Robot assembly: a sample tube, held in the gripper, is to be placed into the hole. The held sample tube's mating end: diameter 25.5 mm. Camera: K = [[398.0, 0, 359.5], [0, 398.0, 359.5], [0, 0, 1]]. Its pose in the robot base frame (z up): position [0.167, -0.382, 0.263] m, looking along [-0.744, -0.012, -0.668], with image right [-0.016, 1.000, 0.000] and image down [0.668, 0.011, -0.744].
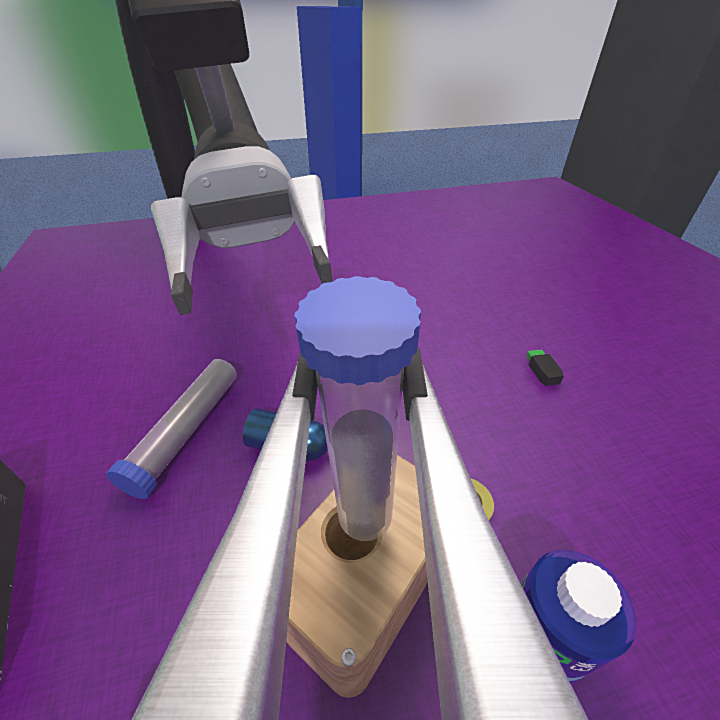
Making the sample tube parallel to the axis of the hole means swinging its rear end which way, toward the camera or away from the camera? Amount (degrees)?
Away, 4 deg
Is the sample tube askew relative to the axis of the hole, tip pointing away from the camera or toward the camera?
Away
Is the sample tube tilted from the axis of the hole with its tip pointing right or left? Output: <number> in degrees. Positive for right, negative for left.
1
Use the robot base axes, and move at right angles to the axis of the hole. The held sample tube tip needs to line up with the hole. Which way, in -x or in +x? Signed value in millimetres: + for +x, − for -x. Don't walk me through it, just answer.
2
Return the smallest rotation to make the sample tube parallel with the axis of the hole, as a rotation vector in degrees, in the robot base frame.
[-1, -4, 0]
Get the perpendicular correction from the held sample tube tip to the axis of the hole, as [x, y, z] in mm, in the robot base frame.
[1.8, -6.6, 0.0]
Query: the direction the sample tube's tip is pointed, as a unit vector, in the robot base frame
[-0.07, 0.02, -1.00]
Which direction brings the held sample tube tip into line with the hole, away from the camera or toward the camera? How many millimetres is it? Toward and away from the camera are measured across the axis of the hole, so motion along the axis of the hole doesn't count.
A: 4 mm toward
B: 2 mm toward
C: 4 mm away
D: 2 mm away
B
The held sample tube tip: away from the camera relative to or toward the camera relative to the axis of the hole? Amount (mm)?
Away, 2 mm
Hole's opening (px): [351, 530]
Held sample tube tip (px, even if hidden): [365, 514]
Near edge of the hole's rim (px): [351, 558]
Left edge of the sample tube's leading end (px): [341, 514]
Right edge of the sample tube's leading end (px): [389, 513]
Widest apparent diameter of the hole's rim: 54 px
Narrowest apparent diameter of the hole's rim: 52 px
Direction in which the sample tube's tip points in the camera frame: [0.03, 0.69, 0.72]
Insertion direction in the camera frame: [0.00, 0.74, 0.67]
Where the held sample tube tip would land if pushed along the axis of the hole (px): [365, 527]
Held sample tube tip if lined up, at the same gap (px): [351, 517]
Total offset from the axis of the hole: 7 mm
